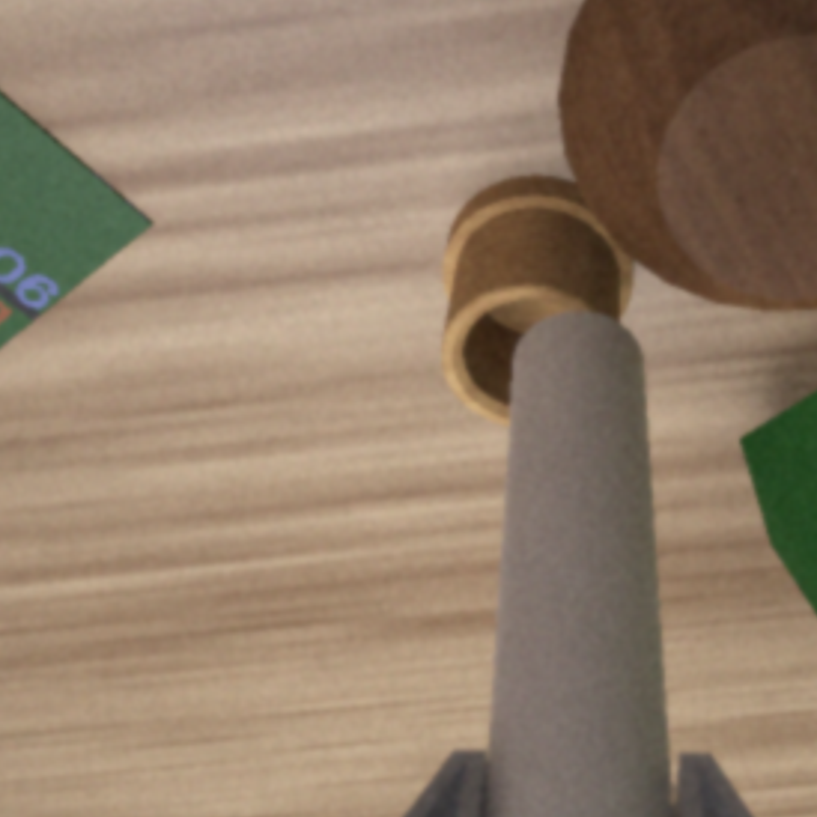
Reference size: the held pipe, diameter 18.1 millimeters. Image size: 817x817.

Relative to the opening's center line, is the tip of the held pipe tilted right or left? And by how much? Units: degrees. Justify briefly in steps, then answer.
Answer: Tip at x=579, y=365
50 mm back along its center line: x=579, y=634
If it were straight, that would be at x=567, y=638
The difference has a component of 11.6 px right
At about 9.16 px/mm, that's 11.6 / 9.16 = 1.3 mm
Its tail end leans asin(1.3 / 50) = 1° that way, so its tip points left
So: Left, 1°
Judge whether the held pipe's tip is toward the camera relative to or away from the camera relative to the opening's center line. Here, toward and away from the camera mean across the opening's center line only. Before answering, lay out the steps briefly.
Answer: Tip at x=579, y=365, opening at x=530, y=362
Gap along the axis ≈ 7.5 mm
Pushed straight in, it lands at x=580, y=334
Its miss has a component of 31.2 px toward the camera
Scale that way ≈ 5.62 px/mm
Offset = 31.2 / 5.62 = 5.6 mm
So: Toward
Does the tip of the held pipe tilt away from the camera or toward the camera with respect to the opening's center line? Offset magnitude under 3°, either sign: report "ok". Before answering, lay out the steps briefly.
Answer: Tip at x=579, y=365
50 mm back along its center line: x=579, y=634
If it were straight, that would be at x=567, y=638
The difference has a component of 4.3 px toward the camera
At about 6.21 px/mm, that's 4.3 / 6.21 = 0.7 mm
Its tail end leans asin(0.7 / 50) = 1° that way, so its tip points away from the camera
So: ok
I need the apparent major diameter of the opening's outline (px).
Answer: 138 px
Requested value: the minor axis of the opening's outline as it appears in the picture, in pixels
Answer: 110 px
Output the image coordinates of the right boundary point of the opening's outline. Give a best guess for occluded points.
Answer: x=599, y=367
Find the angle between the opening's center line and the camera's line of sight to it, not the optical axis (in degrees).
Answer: 37°
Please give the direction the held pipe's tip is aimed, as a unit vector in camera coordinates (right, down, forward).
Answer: [-0.05, -0.61, 0.79]
